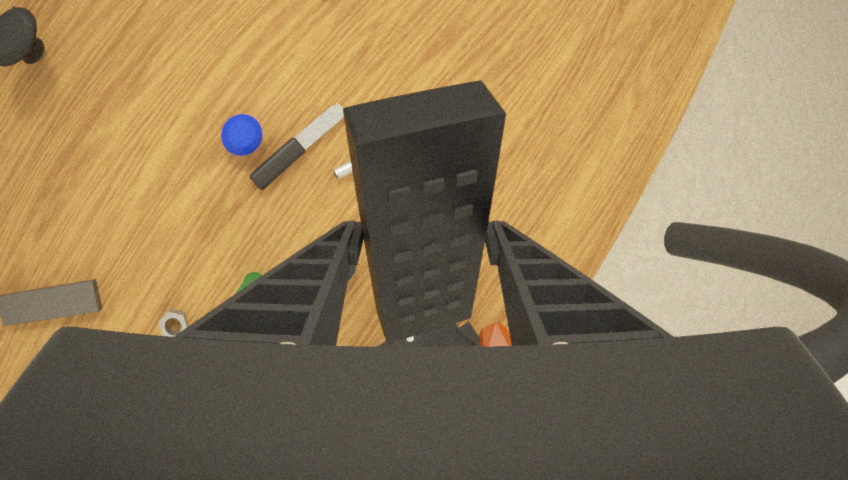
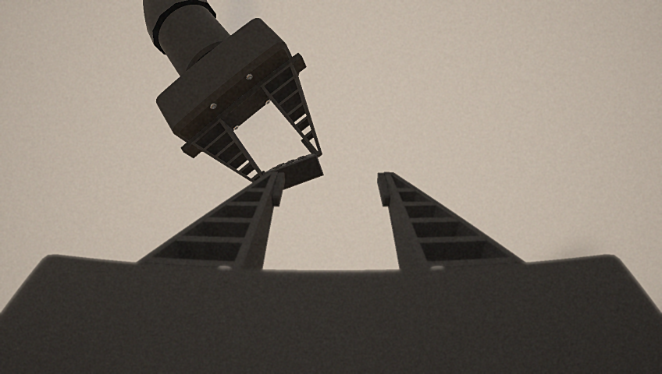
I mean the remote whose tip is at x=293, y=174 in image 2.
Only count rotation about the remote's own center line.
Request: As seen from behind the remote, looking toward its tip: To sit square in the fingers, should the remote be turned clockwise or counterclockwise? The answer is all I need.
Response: clockwise
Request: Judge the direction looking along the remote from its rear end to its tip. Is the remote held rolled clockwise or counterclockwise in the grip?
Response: counterclockwise
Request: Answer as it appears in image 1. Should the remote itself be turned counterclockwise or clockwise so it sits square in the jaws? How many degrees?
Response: clockwise, 18.9°
